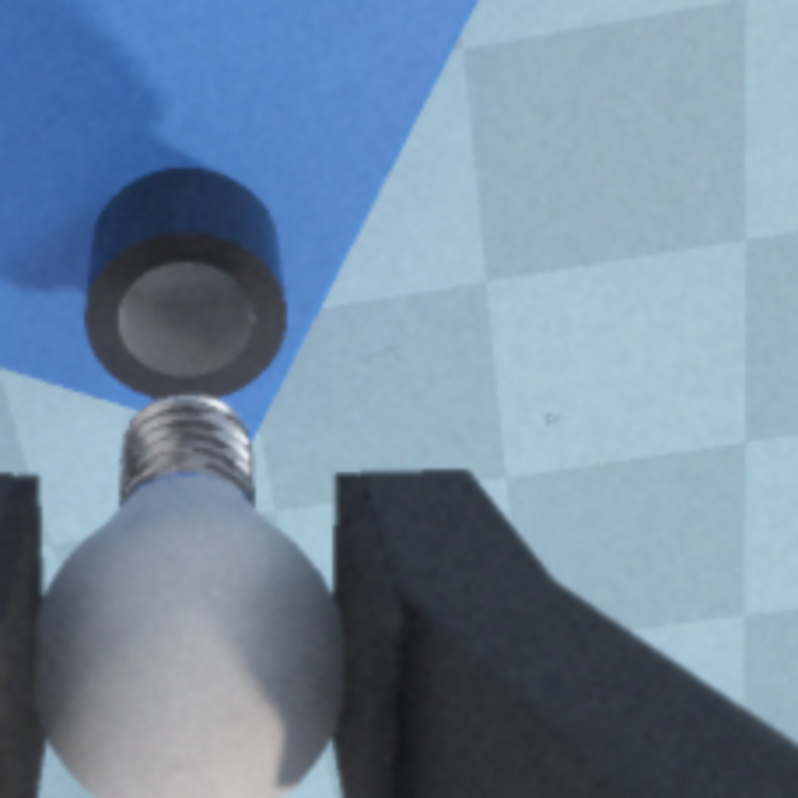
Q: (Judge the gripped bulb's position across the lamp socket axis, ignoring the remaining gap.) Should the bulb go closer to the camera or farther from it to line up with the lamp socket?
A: Closer
